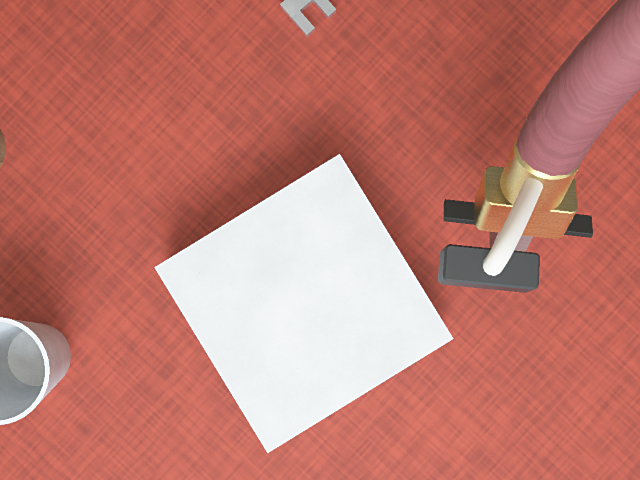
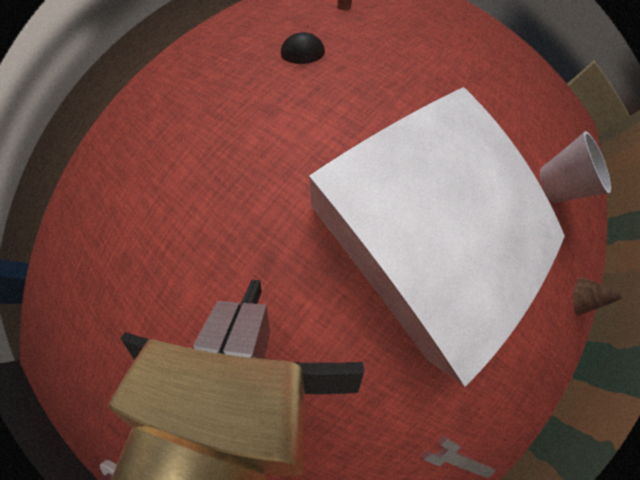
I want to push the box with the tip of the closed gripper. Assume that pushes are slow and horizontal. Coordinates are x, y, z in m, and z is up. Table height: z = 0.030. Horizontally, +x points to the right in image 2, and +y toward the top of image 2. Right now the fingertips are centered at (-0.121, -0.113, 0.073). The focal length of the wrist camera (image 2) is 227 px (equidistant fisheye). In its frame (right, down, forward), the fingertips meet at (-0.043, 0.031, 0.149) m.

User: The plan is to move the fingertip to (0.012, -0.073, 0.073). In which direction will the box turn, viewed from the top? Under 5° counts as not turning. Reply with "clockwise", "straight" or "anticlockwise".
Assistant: straight

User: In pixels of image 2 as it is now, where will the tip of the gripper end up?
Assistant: (438, 229)

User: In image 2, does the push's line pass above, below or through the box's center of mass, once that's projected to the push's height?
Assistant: Through it
